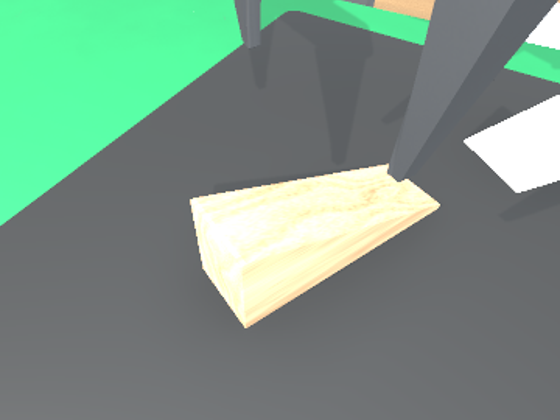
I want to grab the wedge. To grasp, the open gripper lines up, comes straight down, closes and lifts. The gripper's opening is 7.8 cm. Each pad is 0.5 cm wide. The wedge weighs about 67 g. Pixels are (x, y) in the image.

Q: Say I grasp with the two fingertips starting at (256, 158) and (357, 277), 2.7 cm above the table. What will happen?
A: It's held firmly, and lifts cleanly.
